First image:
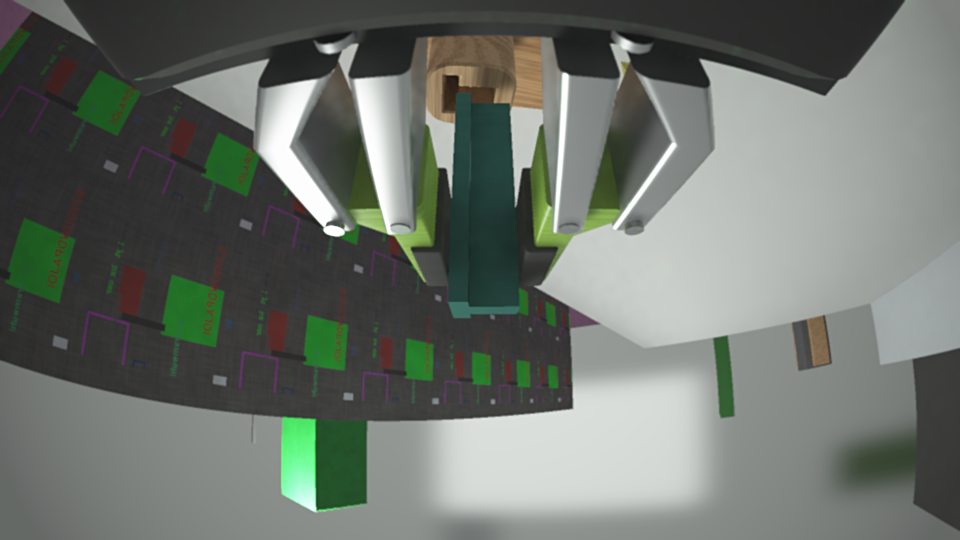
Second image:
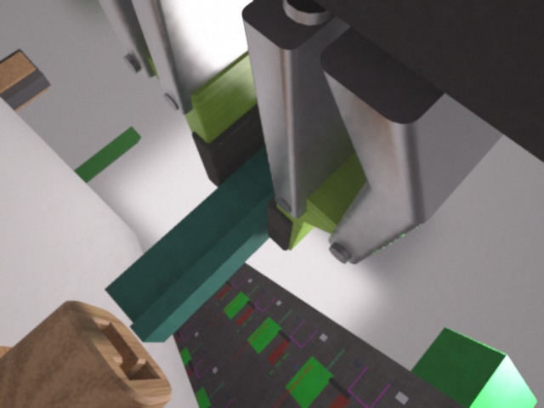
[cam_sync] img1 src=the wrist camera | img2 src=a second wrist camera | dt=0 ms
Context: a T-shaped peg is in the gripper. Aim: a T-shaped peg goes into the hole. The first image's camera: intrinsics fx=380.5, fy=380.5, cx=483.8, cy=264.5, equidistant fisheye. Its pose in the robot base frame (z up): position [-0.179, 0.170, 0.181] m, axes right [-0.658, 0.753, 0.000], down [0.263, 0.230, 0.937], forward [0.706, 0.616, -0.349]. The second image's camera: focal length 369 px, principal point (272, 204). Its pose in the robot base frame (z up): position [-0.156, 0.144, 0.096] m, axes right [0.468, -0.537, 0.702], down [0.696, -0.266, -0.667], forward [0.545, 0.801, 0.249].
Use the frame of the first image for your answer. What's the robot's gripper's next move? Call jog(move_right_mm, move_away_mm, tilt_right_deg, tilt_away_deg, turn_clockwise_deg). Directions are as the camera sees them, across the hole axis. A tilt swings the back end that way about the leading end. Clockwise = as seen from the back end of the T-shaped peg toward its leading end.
jog(-5.8, -1.9, 0, 0, 6)
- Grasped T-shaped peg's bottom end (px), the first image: (483, 110)
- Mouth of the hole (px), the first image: (469, 96)
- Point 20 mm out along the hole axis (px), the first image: (468, 132)
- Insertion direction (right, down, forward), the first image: [0.00, -0.94, 0.35]
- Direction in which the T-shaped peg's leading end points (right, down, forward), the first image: [-0.01, -0.94, 0.35]
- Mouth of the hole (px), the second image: (123, 348)
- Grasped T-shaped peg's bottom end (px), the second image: (132, 316)
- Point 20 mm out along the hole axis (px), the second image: (177, 296)
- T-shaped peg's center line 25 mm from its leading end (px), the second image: (195, 256)
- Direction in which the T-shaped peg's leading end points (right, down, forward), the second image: [-0.70, 0.67, -0.25]
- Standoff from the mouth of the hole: 6.7 mm
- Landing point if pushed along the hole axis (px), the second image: (113, 333)
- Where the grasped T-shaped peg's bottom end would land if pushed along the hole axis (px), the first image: (483, 99)
